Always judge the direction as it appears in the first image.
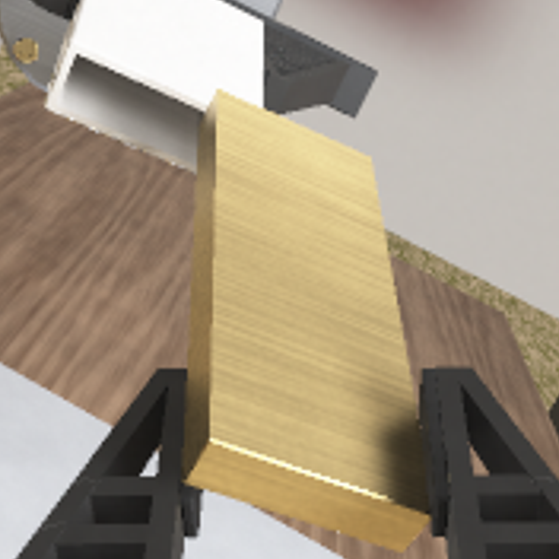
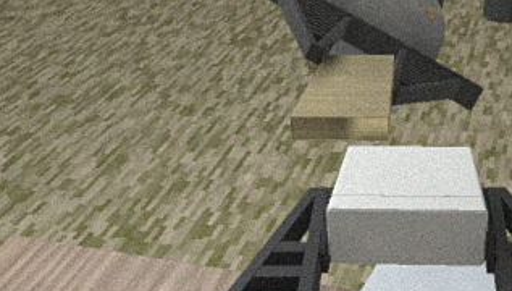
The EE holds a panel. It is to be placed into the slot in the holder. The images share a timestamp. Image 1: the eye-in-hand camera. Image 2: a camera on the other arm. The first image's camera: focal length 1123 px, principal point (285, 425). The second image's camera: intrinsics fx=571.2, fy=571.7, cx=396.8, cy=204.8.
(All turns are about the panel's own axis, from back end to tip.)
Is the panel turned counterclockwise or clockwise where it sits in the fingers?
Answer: clockwise
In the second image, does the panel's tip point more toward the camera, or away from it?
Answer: toward
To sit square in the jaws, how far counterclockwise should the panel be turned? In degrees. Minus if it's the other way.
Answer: +28
